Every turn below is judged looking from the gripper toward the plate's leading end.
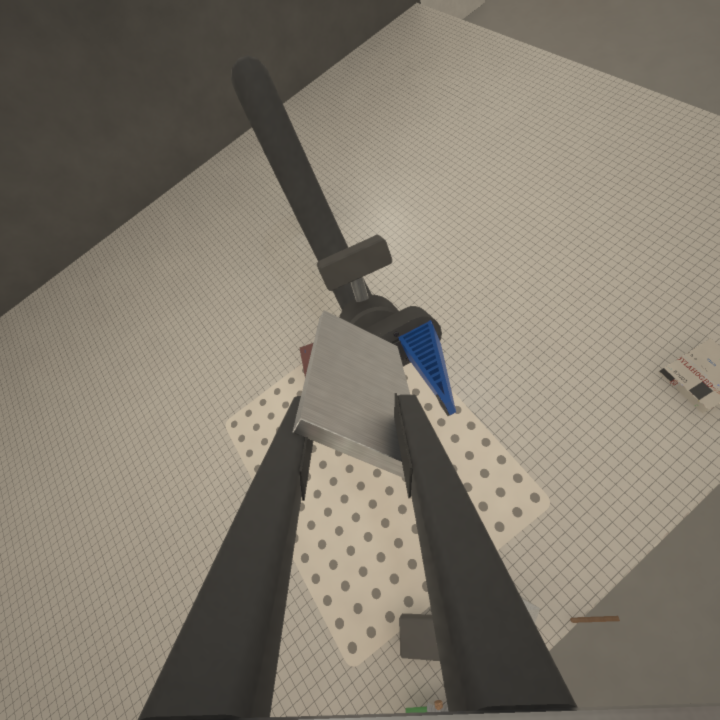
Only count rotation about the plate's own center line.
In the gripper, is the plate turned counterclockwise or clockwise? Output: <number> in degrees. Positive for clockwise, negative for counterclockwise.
29
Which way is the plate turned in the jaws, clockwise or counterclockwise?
Clockwise
